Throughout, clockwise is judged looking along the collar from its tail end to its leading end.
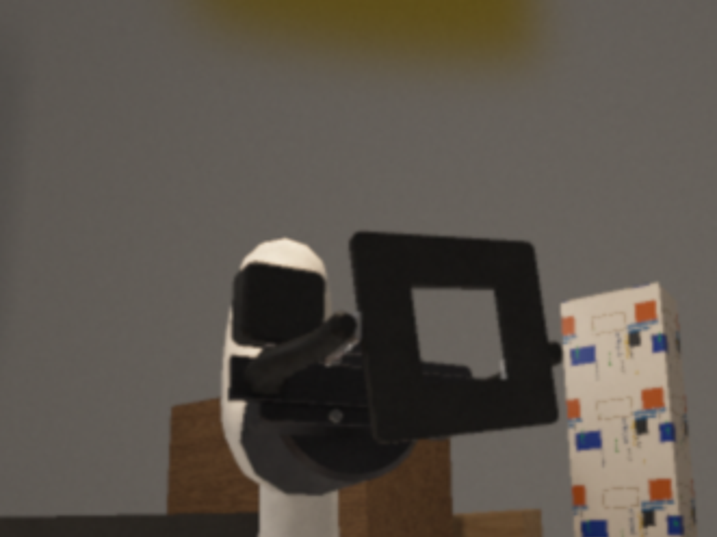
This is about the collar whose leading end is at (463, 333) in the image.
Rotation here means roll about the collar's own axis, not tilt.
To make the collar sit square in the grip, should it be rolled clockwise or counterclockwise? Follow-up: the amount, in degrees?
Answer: counterclockwise, 8°
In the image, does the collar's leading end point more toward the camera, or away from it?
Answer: toward
